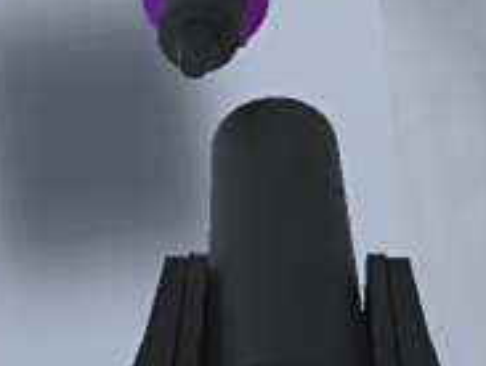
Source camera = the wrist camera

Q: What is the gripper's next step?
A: Swing the gripped pen cap's rear end 3 deg left, pivoting on its leading end. Shift the gripped pen cap 11 mm left and 11 mm toward the camera. Then slide it straight on.
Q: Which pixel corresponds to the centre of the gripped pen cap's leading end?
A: [274, 149]
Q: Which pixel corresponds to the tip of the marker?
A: [193, 66]
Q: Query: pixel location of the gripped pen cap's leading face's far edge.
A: [269, 199]
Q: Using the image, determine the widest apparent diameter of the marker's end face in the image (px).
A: 29 px
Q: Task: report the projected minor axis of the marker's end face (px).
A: 25 px
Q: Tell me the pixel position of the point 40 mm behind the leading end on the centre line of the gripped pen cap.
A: [287, 360]
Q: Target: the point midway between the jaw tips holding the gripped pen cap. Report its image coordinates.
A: [287, 288]
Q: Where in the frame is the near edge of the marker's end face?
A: [194, 53]
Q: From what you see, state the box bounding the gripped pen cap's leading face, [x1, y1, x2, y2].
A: [211, 95, 337, 199]
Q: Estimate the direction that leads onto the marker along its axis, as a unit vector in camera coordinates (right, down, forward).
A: [0.02, -0.34, 0.94]
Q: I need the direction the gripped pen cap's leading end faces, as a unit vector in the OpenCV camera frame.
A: [-0.02, -0.35, 0.94]
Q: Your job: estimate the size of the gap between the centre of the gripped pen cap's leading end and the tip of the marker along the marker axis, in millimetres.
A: 1 mm
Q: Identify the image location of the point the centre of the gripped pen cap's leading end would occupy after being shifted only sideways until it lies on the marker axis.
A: [193, 68]
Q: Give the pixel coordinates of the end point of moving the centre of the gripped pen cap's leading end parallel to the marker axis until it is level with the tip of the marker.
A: [274, 147]
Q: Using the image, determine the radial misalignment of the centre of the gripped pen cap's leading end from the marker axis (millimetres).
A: 16 mm
